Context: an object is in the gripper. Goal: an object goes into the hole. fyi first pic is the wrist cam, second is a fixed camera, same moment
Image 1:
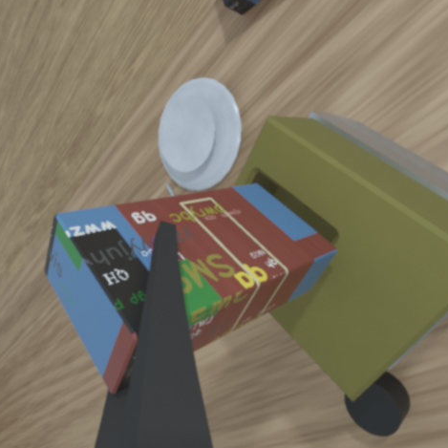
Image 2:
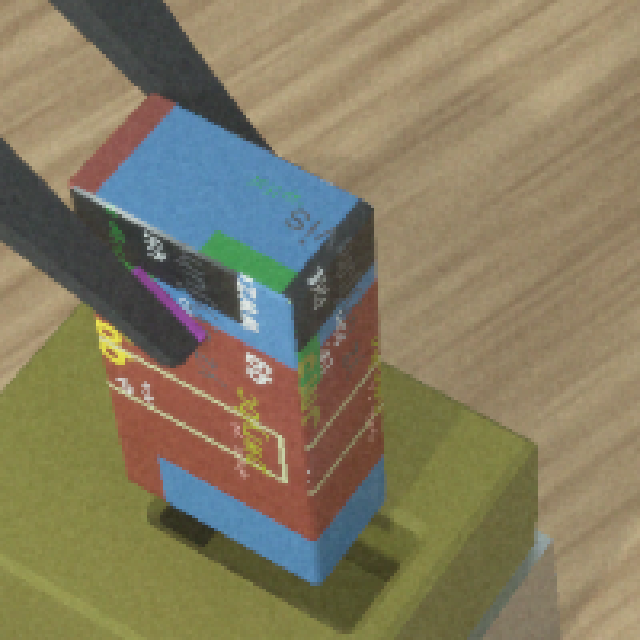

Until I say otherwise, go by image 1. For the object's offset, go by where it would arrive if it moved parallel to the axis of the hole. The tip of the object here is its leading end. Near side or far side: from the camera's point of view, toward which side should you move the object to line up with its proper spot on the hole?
Far side
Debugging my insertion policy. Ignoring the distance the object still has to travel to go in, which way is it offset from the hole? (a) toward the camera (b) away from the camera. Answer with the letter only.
a
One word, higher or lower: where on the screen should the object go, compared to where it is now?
higher
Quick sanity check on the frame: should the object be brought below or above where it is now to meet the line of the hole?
Above
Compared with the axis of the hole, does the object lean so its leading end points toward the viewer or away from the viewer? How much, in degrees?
toward, 1°
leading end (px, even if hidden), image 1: (281, 234)
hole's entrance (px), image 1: (279, 221)
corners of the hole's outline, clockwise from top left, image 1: (255, 170), (335, 234), (304, 277), (233, 212)
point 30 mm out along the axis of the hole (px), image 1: (232, 235)
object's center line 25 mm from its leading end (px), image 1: (240, 247)
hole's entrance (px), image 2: (287, 523)
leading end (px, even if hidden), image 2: (256, 488)
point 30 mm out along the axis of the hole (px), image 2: (275, 435)
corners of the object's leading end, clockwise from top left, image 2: (197, 395), (384, 498), (318, 585), (128, 478)
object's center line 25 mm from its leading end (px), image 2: (247, 412)
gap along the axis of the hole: 6.5 mm
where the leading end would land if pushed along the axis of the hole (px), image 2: (259, 506)
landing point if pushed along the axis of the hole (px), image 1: (290, 231)
